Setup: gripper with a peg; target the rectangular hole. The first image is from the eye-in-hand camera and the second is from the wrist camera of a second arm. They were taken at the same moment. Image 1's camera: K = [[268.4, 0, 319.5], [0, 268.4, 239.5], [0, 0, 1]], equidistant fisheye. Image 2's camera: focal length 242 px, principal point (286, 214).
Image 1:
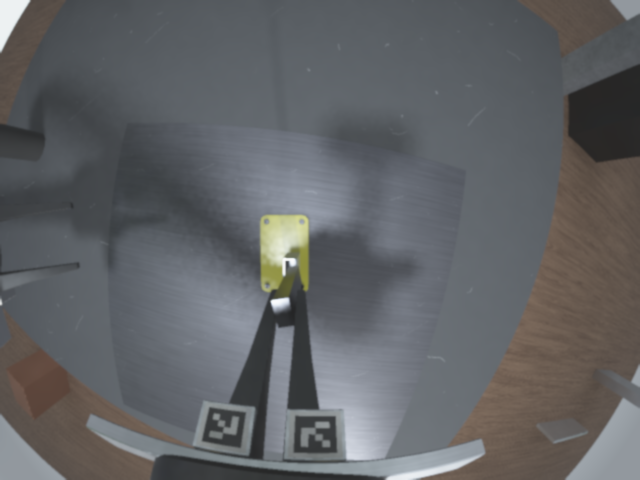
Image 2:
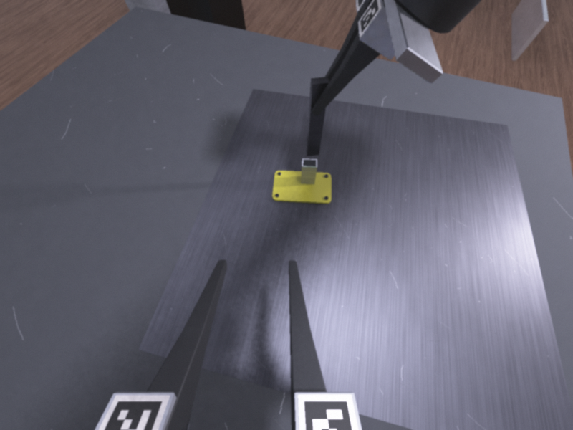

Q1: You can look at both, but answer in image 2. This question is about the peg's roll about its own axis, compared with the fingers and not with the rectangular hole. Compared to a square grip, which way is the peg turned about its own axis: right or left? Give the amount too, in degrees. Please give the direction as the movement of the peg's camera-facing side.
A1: 11 degrees right
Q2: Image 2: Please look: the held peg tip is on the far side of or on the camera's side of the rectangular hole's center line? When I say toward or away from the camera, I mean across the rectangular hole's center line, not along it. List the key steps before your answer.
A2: Image 2: tip at (312, 152), rectangular hole at (309, 162)
Image 1: tip at (295, 274), rectangular hole at (290, 269)
Let g be the gap along the axis, d the offset away from image 2's camera, and s the offset to the right in image 2
s ≈ 1.7 mm
In image 2 it looks 9.9 mm out along the axis: 0.63 g + 0.78 d = 9.9
In image 1 it looks 4.9 mm across the axis (right is positive): 0.92 d + 0.39 s = 4.9
Solving: g = 10.0 mm, d = 4.6 mm
=> far side
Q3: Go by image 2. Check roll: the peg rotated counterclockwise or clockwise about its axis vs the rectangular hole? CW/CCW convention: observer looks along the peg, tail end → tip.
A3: counterclockwise
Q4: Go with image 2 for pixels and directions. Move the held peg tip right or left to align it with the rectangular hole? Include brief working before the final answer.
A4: Tip at (312, 152), rectangular hole at (309, 162)
Gap along the axis ≈ 10.1 mm
Pushed straight in, it lands at (311, 159)
Its miss has a component of 1.6 px right
Scale that way ≈ 0.96 px/mm
Offset = 1.6 / 0.96 = 1.7 mm
=> left
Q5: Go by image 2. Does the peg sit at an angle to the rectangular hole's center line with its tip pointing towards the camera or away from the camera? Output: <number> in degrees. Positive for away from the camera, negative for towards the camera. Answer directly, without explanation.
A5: -1
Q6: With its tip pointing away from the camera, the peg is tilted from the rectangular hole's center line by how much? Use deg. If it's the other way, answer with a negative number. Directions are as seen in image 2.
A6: -1
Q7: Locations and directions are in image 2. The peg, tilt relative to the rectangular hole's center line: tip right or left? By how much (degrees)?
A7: 0 degrees
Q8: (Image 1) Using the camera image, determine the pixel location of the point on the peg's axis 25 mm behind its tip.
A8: (292, 283)
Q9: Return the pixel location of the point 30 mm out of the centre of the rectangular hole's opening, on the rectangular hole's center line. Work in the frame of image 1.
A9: (285, 278)
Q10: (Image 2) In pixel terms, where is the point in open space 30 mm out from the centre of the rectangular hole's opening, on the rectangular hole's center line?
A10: (311, 142)
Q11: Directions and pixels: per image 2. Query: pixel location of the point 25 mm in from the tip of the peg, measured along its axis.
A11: (314, 134)
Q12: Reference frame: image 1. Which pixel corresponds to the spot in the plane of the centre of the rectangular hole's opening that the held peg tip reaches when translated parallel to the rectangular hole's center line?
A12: (296, 271)
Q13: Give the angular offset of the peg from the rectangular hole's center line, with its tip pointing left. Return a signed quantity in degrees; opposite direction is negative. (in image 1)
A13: 1
